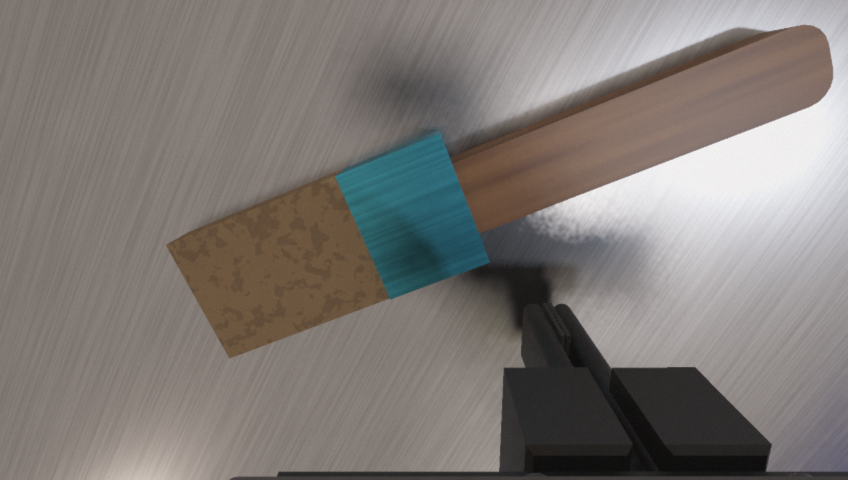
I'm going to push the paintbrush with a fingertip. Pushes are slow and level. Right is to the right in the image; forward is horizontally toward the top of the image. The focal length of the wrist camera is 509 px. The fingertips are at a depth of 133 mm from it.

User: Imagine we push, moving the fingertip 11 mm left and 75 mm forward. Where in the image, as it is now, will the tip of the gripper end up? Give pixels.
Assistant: [517, 21]

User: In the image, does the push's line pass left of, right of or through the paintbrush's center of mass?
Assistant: Right of it

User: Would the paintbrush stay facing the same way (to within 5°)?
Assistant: No.
